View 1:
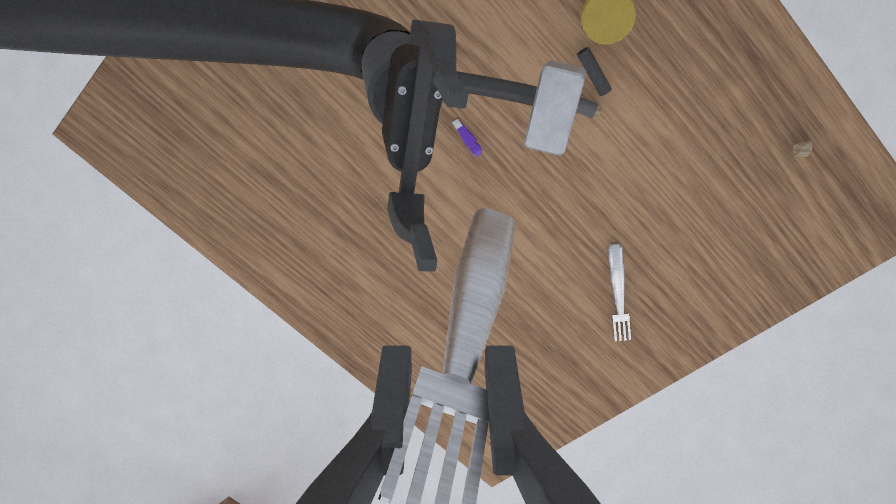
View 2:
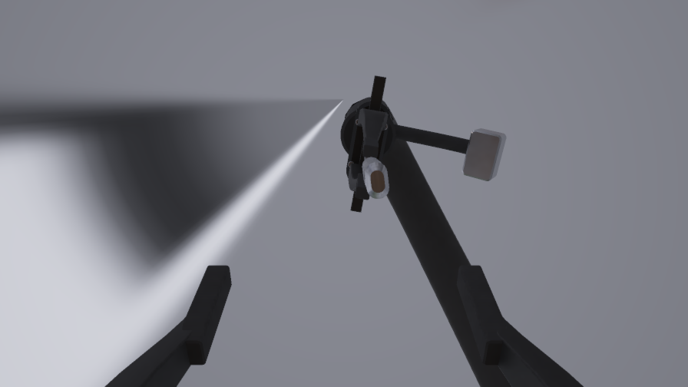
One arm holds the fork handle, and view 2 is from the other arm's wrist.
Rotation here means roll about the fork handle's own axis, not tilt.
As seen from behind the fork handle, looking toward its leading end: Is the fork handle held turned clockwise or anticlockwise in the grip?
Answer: Clockwise
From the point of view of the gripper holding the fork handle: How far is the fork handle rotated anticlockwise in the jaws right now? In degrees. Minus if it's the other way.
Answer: -17
